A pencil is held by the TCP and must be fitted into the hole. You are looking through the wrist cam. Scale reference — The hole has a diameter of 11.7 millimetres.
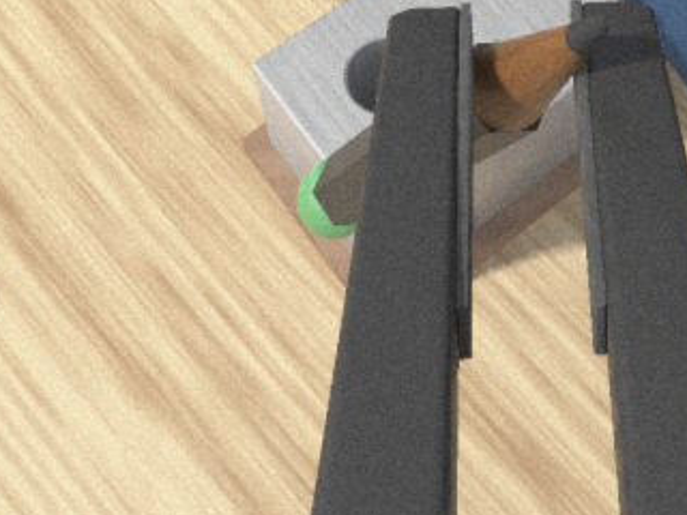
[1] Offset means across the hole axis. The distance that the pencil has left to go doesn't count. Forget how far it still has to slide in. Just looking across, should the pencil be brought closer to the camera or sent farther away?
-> farther away

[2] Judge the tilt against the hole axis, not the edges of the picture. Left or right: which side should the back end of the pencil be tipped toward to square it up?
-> Left

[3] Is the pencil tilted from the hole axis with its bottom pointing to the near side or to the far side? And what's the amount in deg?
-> far side, 12°

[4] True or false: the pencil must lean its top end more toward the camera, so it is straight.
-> False

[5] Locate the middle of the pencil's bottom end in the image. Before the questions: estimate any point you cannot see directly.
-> [331, 201]

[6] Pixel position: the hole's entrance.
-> [386, 74]

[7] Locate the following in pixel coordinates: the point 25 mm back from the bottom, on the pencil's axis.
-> [385, 166]

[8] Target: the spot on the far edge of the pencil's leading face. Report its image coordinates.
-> [330, 170]

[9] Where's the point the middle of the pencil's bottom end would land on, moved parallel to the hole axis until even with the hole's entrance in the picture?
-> [332, 205]

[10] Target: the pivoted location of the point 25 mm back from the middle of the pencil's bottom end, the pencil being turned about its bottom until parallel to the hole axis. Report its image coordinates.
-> [318, 131]

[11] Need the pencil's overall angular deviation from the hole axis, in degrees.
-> 21°
